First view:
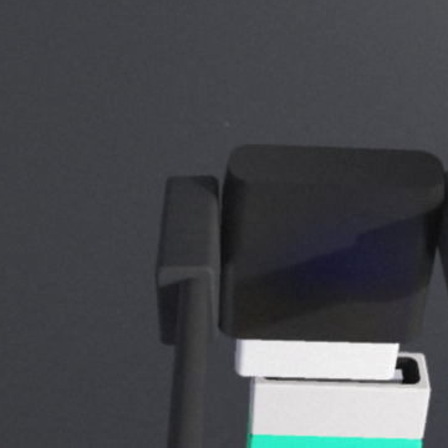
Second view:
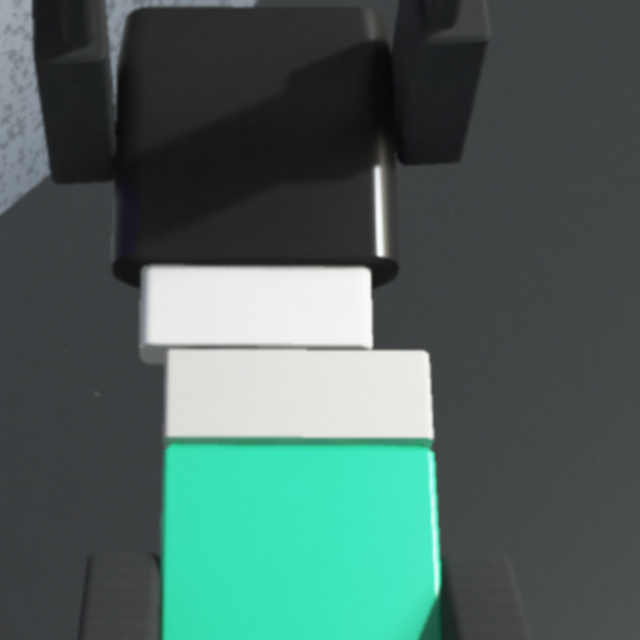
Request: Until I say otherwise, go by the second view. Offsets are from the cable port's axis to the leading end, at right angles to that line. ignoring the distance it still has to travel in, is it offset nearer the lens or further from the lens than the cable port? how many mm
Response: nearer the lens, 0.8 mm
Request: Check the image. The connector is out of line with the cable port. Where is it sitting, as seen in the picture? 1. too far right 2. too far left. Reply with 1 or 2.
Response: 2
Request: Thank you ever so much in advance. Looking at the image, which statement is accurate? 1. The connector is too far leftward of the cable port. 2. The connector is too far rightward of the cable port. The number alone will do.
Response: 1
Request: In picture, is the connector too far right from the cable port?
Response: No
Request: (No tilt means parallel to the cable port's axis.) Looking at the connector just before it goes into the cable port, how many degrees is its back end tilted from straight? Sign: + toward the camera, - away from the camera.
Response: +7°
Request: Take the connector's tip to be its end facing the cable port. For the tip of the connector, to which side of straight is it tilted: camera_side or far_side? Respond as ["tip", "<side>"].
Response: ["tip", "far_side"]
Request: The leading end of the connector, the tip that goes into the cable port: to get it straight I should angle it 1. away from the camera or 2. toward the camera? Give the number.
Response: 2
